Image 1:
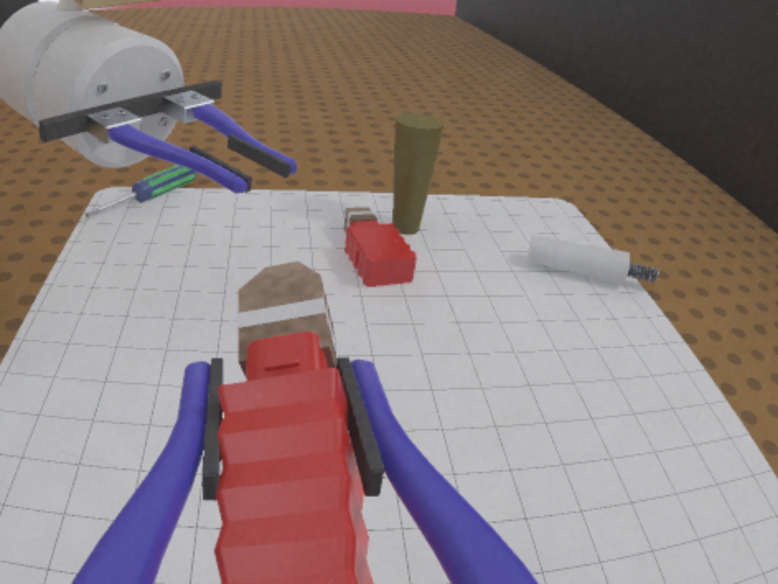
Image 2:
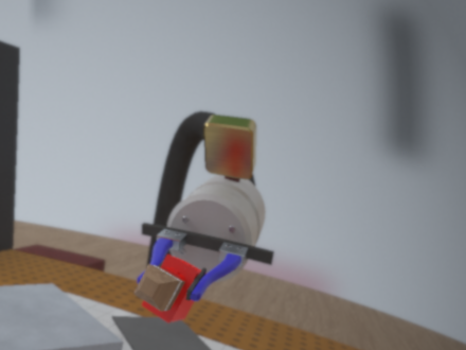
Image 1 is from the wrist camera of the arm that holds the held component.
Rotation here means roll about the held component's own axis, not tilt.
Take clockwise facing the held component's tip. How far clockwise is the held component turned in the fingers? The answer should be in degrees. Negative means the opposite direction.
15.3
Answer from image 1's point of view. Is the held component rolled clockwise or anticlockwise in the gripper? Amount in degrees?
Anticlockwise, 15.3°
